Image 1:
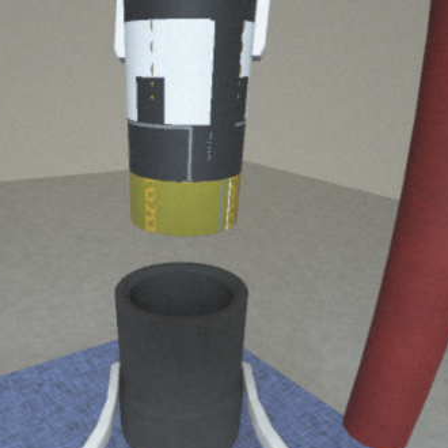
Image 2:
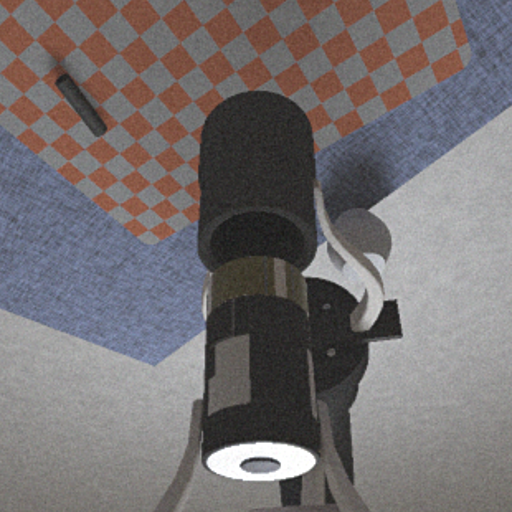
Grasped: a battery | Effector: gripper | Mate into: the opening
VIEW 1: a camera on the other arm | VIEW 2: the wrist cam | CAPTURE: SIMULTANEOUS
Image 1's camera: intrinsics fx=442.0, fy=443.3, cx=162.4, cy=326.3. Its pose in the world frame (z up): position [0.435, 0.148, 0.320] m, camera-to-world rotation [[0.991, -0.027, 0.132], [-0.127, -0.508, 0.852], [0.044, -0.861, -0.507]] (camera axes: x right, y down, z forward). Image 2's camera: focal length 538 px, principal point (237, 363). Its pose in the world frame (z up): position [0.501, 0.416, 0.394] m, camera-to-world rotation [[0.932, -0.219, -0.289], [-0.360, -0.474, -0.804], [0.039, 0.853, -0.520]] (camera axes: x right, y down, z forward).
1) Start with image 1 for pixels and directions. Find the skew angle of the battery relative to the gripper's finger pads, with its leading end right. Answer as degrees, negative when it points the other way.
-1
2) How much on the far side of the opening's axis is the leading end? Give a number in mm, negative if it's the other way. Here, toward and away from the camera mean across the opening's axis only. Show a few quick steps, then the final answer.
Image 1: leading end at (183, 218), opening at (181, 287)
Image 2: leading end at (256, 288), opening at (257, 250)
Let g be the gap along the axis, d the offset away from image 1's camera, and s the offset to the right in image 1
s ≈ 0.6 mm
In image 1 it looks 21.4 mm out along the axis: 0.9 g + 0.44 d = 21.4
In image 2 it looks 12.4 mm out along the axis: 0.75 g - 0.66 d - 0.11 s = 12.4
Solving: g = 21.2 mm, d = 5.2 mm
Answer: 5.2
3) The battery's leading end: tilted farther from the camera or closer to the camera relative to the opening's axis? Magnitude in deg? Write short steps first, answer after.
If it were straight, the battery would be seen about 72° from end-on
It's seen about 72° from end-on
Its back end leans 72 - 72 = 0°
Answer: 0 deg
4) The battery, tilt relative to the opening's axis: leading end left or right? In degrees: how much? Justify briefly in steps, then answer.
Leading end at (183, 218)
50 mm back along its center line: (188, 24)
If it were straight, that would be at (185, 25)
The difference has a component of 3.5 px right
At about 3.95 px/mm, that's 3.5 / 3.95 = 0.9 mm
Its back end leans asin(0.9 / 50) = 1° that way, so its leading end points left
Answer: Left, 1 deg
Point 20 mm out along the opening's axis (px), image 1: (181, 228)
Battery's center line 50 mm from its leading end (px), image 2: (259, 426)
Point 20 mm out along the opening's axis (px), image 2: (257, 294)
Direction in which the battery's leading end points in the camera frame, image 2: [0.00, -0.87, 0.50]
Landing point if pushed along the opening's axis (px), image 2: (256, 240)
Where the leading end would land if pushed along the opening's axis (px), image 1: (183, 280)
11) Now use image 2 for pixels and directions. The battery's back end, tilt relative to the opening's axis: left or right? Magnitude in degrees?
Right, 1 deg
